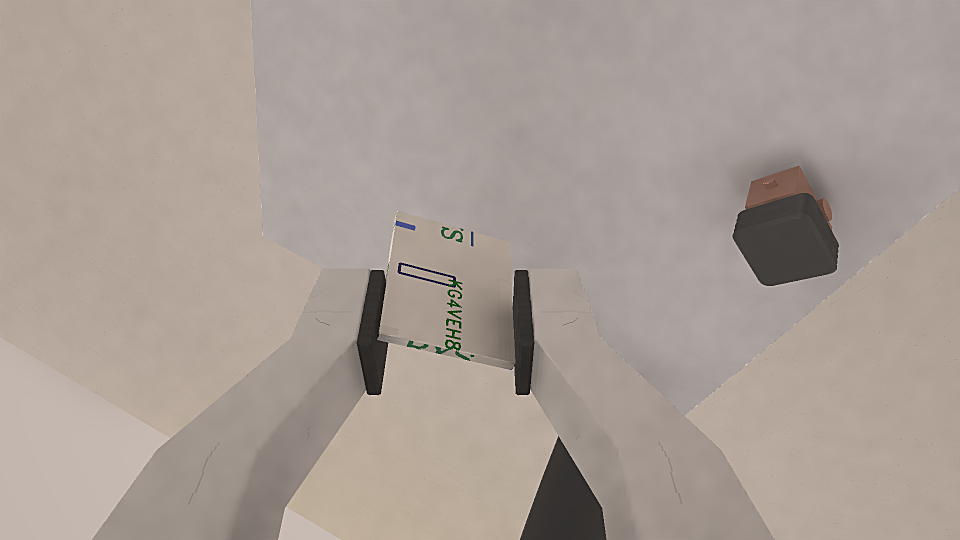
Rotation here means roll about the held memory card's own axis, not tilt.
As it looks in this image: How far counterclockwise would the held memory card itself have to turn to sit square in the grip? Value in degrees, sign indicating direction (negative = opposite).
20
